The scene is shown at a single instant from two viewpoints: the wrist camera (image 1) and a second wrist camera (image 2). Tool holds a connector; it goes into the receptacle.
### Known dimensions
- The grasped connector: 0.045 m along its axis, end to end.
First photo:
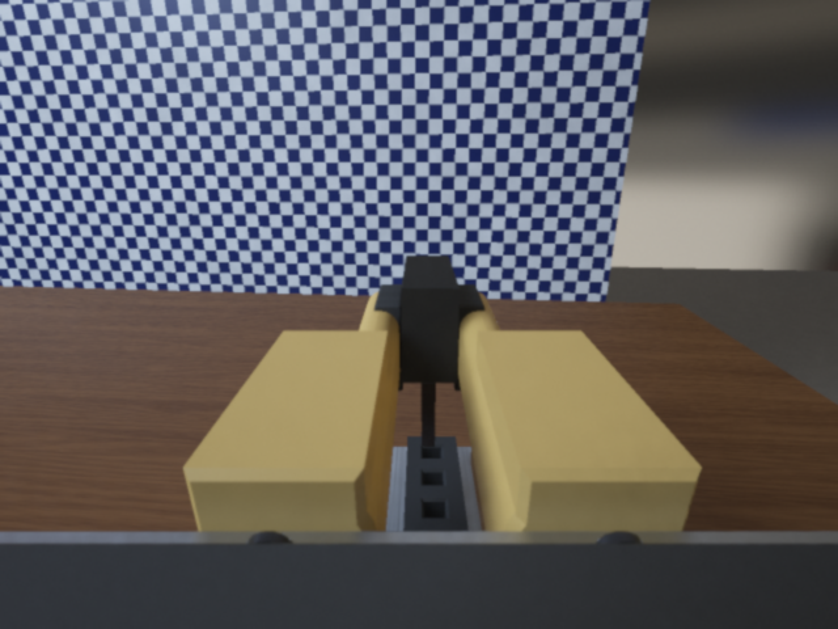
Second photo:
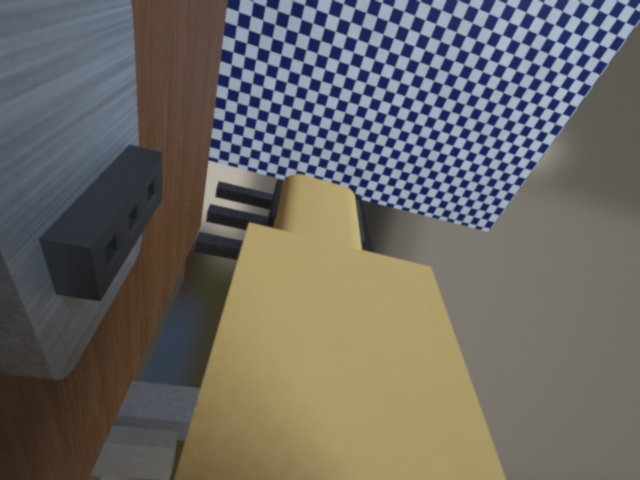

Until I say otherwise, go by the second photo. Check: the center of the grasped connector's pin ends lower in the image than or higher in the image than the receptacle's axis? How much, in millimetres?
higher, 5.3 mm

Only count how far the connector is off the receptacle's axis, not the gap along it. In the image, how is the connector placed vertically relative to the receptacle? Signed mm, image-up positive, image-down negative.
+5.3 mm

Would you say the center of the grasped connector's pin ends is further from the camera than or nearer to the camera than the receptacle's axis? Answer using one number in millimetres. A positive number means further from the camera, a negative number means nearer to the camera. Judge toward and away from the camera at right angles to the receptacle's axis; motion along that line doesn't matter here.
3.3

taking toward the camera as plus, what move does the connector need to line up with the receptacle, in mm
+3.3 mm
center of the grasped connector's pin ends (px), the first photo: [427, 418]
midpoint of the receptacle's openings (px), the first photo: [433, 476]
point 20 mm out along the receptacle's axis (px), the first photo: [434, 417]
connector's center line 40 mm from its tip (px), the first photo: [428, 286]
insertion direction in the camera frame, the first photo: [0.00, 0.94, 0.33]
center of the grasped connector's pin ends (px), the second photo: [207, 212]
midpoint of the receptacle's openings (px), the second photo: [135, 217]
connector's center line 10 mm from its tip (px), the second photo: [245, 220]
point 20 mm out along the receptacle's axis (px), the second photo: [217, 234]
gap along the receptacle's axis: 16.2 mm
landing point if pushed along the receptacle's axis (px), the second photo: [144, 198]
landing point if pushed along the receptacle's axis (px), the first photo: [426, 463]
